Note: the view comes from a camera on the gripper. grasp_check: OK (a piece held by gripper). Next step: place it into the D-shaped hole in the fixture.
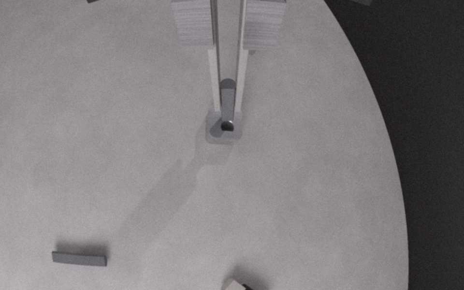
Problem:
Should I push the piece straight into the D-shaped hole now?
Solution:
Not yet. Swing the piece's upper end 16 degrees right, pivoting on its leading end. Move the piece 8.8 mm toward the bottom of the picture. Then guide it straight in.
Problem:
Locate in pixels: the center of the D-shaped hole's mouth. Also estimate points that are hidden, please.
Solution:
(227, 126)
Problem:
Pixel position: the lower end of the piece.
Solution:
(227, 117)
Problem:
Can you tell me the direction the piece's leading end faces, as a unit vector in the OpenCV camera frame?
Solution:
[-0.02, 0.27, 0.96]
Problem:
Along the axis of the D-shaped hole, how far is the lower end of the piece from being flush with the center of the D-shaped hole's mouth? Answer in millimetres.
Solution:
1.8 mm
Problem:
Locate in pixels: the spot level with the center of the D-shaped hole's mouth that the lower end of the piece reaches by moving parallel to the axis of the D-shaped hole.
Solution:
(227, 118)
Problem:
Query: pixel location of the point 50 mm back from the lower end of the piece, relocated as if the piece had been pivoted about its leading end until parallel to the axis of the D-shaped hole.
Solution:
(244, 94)
